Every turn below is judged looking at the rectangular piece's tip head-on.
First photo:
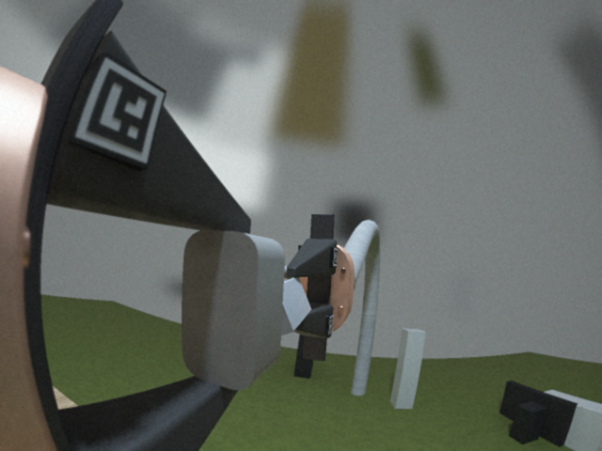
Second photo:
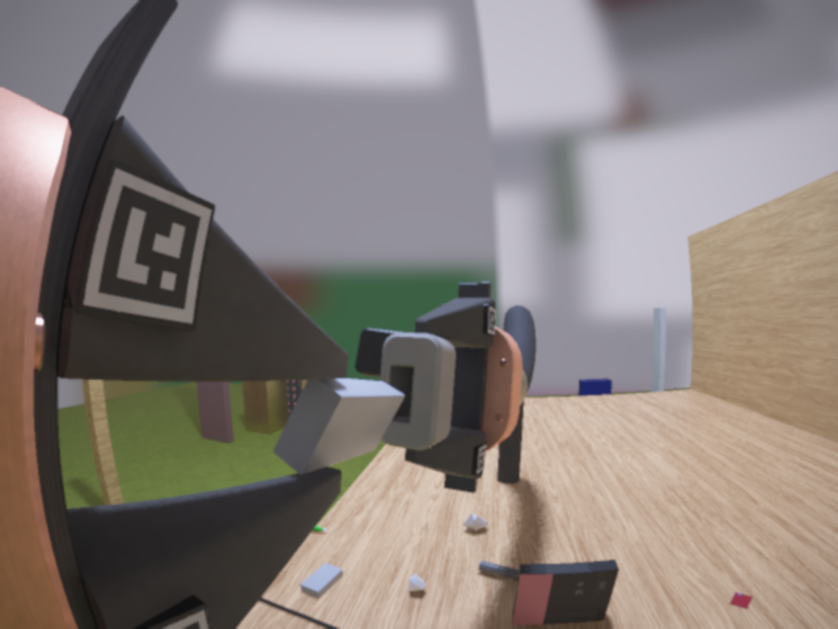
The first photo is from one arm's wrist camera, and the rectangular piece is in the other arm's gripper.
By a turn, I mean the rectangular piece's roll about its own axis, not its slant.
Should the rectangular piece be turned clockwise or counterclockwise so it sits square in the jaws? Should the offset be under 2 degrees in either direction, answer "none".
Clockwise
